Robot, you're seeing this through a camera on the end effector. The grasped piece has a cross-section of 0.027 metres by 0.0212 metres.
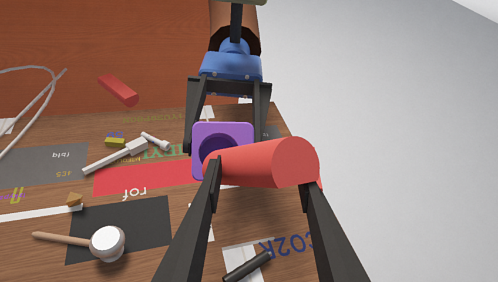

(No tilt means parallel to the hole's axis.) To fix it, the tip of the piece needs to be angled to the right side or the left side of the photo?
It needs to be angled to the right side.
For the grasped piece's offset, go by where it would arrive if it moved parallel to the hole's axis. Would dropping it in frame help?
No
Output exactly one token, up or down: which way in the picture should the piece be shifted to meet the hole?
up
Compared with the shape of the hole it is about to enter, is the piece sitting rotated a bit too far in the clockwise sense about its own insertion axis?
No
